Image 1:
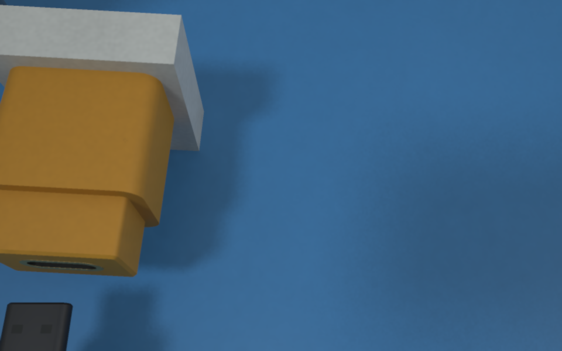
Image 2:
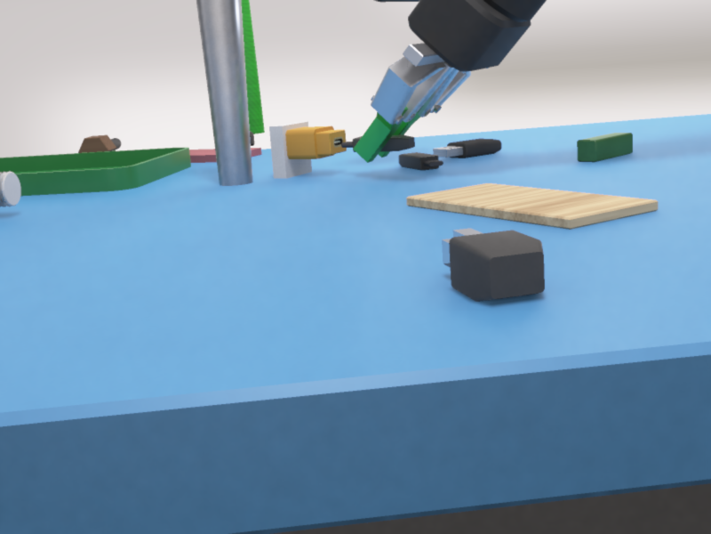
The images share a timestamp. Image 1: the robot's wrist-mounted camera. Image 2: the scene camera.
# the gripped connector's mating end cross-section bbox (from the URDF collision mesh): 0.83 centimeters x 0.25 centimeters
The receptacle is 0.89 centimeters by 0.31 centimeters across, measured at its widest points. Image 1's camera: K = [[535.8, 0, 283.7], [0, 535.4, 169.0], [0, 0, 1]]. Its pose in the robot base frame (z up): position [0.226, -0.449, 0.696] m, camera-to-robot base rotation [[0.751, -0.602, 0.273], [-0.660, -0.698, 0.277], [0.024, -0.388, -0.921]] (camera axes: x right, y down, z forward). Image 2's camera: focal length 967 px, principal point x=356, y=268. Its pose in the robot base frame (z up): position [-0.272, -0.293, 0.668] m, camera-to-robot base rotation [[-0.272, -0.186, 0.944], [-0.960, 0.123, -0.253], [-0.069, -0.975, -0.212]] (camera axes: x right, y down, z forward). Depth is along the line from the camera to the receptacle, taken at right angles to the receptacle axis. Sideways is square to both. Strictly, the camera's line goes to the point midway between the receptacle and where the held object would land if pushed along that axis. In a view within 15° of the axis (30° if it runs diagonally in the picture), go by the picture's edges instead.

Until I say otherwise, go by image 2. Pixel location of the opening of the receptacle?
x=338, y=142
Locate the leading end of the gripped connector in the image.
x=344, y=144
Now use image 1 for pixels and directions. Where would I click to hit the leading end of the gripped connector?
x=40, y=303
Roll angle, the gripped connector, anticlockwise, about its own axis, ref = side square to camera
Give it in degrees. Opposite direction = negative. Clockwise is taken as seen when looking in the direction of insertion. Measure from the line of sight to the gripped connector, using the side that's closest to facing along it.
24.0
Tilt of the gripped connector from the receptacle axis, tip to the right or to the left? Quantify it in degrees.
left, 2.6 deg
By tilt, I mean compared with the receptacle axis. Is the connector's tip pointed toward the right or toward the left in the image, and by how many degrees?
Toward the left, 2.6°
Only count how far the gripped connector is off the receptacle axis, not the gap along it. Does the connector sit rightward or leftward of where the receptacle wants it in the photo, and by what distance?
Leftward, 1.6 mm
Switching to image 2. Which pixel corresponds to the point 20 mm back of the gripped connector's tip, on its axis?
x=380, y=143
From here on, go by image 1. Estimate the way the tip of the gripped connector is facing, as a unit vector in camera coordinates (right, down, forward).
[0.00, -0.92, 0.39]
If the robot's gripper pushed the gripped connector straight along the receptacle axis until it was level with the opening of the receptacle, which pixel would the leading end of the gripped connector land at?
x=48, y=266
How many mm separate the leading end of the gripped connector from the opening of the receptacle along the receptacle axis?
4.8 mm
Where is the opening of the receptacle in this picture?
x=61, y=265
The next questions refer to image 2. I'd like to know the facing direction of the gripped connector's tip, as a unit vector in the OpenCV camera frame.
[-0.90, -0.03, 0.43]
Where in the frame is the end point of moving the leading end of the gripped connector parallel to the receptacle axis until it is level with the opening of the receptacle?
x=336, y=144
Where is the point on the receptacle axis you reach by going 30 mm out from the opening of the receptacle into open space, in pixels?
x=390, y=140
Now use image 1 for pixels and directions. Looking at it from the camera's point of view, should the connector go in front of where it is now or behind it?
front
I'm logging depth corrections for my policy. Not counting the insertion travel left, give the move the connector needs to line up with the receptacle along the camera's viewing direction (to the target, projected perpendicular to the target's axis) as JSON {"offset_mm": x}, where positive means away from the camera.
{"offset_mm": -2.0}
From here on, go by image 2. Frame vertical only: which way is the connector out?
Toward the bottom
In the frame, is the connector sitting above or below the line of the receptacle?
Below
